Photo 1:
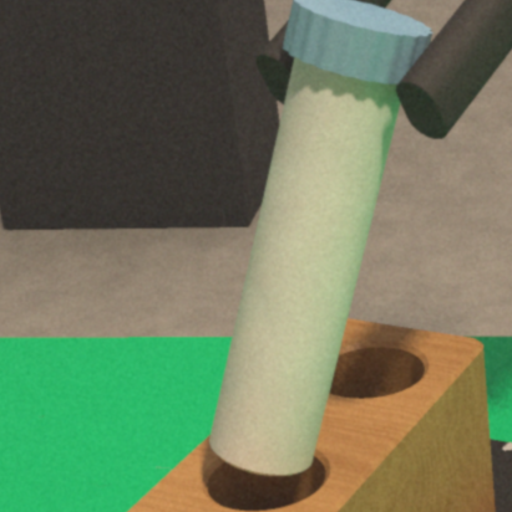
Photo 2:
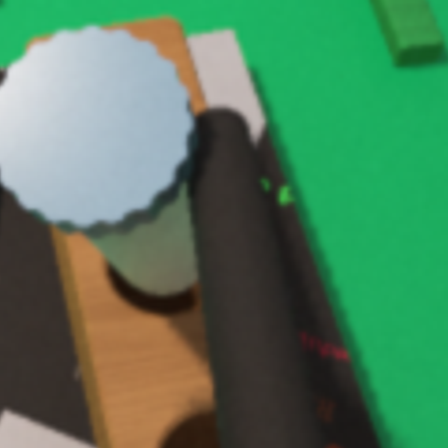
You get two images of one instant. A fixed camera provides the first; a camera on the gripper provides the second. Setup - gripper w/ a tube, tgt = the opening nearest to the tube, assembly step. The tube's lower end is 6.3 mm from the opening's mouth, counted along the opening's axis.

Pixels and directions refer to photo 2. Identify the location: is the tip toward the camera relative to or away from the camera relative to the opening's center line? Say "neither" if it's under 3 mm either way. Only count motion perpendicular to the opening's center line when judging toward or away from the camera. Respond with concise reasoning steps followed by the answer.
Photo 2: tip at (163, 245), opening at (163, 261)
Photo 1: tip at (260, 453), opening at (265, 474)
Let g be the gap along the axis, d the offset away from photo 2's camera, and s the offset to the right in photo 2
s ≈ -0.5 mm
In photo 2 it looks 3.8 mm out along the axis: 0.45 g + 0.89 d = 3.8
In photo 1 it looks 4.9 mm out along the axis: 0.85 g - 0.3 d + 0.43 s = 4.9
Solving: g = 6.4 mm, d = 1.0 mm
=> neither
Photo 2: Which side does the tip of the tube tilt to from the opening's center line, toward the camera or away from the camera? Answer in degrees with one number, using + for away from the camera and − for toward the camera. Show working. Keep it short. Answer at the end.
Tip at (163, 245)
50 mm back along its center line: (135, 201)
If it were straight, that would be at (178, 127)
The difference has a component of 70.2 px toward the camera
At about 4.42 px/mm, that's 70.2 / 4.42 = 15.9 mm
Its tail end leans asin(15.9 / 50) = 19° that way, so its tip points away from the camera
=> 19
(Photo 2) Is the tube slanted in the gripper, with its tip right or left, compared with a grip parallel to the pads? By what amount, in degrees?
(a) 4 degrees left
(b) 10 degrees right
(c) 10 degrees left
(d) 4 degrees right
b
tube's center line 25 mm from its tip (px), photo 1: (284, 352)
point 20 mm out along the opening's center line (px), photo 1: (254, 398)
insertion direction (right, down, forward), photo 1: [0.07, 0.88, 0.47]
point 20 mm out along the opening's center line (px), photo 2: (168, 222)
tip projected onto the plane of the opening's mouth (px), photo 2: (161, 257)
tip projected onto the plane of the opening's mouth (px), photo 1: (263, 477)
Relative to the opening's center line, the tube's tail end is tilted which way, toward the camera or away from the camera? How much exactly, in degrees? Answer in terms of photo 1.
away, 5 degrees
